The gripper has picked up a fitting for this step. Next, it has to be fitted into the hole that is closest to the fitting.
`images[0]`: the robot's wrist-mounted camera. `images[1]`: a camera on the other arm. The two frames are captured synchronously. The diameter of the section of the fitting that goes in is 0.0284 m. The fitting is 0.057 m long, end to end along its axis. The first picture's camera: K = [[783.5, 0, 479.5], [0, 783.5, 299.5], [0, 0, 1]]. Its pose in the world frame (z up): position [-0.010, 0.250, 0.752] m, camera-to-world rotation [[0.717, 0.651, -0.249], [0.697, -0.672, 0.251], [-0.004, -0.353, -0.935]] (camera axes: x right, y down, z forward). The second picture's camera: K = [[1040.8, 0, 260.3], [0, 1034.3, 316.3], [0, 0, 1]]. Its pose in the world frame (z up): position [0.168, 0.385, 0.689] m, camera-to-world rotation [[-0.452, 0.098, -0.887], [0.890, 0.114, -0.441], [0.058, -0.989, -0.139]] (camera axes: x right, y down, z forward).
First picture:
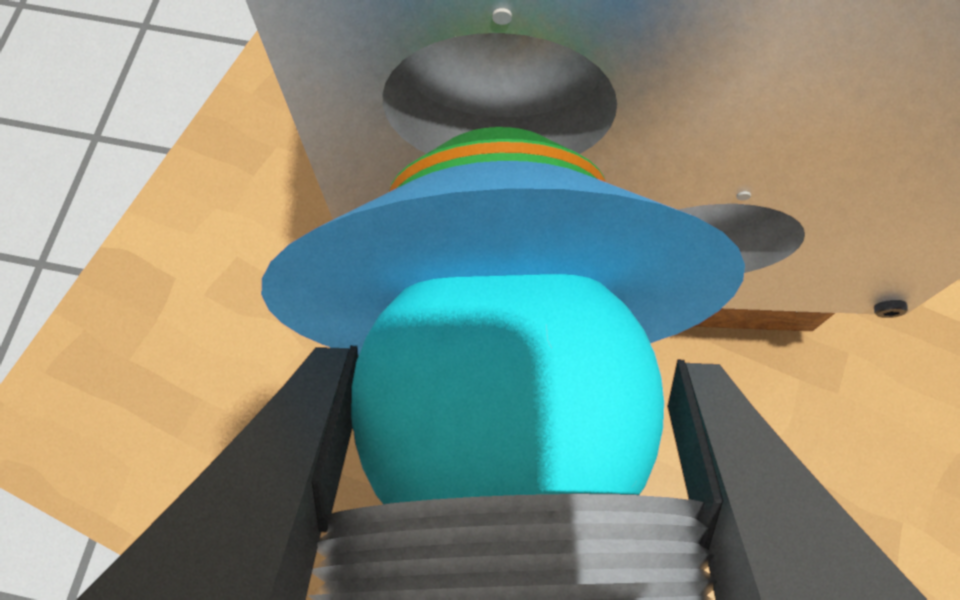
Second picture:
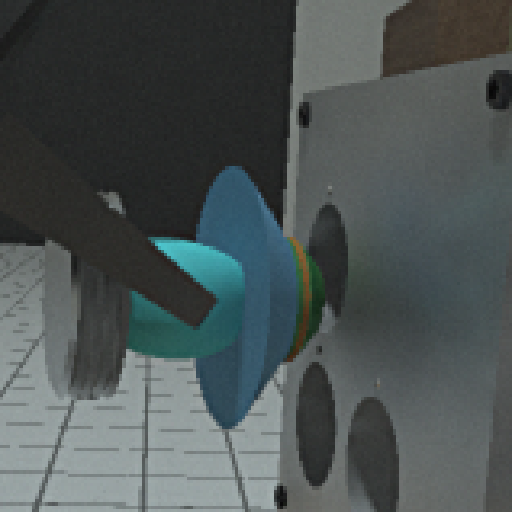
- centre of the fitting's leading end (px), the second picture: (310, 299)
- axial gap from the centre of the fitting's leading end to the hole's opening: 3.1 mm
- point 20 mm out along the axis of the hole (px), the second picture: (239, 265)
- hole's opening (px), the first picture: (499, 111)
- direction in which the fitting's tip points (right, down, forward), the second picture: [0.94, 0.02, 0.33]
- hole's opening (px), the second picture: (325, 268)
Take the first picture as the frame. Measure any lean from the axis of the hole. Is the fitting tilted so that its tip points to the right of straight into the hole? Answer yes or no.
no
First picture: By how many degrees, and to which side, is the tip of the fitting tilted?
4° to the left
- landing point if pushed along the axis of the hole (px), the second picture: (323, 300)
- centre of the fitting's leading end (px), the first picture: (495, 162)
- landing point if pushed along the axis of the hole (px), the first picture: (496, 143)
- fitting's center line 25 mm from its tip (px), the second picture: (204, 297)
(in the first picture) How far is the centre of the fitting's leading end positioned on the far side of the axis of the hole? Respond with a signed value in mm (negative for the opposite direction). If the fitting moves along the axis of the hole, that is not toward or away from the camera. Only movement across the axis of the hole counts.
7.4
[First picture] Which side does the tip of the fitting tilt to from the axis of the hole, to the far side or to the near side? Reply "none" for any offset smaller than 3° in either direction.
none
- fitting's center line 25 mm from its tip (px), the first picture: (503, 340)
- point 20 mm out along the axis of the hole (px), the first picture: (492, 256)
